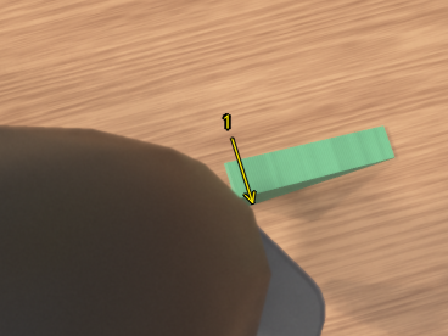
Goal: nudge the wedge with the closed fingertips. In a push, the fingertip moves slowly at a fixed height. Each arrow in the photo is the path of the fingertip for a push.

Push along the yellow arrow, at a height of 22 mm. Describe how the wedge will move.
It slides, and turns counterclockwise by about 35° (seen from above).
